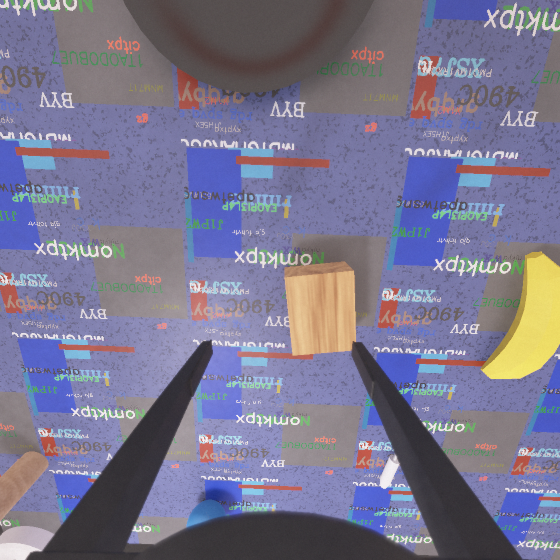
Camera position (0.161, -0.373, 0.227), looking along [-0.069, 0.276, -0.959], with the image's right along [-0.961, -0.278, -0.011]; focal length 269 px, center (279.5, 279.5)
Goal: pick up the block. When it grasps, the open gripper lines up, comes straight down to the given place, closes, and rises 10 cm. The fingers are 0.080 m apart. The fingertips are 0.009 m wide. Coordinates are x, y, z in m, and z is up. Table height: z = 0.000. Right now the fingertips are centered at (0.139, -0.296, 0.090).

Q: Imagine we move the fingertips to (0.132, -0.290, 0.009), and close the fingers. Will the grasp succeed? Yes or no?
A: No

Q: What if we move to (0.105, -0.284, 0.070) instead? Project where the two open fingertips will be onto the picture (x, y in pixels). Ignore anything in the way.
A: (266, 358) and (386, 359)

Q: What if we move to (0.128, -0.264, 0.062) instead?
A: (227, 368) and (340, 369)

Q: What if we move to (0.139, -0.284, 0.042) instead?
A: (225, 326) and (330, 327)

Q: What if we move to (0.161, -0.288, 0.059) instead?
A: (190, 325) and (306, 326)

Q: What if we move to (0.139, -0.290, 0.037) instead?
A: (228, 317) and (332, 318)

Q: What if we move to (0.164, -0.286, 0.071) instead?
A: (178, 334) and (302, 335)
